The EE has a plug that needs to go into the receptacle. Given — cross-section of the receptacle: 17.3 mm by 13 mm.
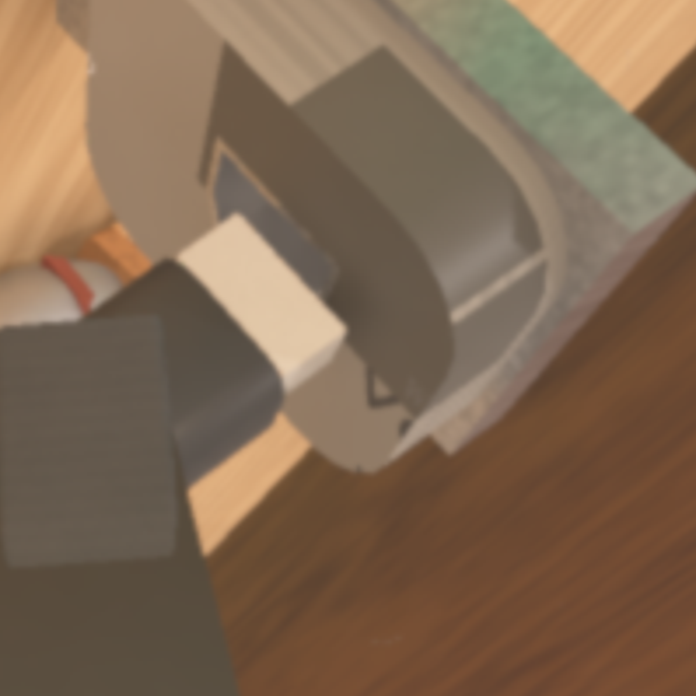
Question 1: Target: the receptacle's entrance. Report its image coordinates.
(265, 241)
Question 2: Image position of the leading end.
(282, 297)
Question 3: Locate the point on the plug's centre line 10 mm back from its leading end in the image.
(208, 351)
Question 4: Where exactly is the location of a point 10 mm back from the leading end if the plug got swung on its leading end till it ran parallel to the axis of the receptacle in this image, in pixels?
(207, 348)
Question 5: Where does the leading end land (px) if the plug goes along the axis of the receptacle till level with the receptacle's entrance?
(299, 285)
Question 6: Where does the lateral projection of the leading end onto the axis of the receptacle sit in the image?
(248, 252)
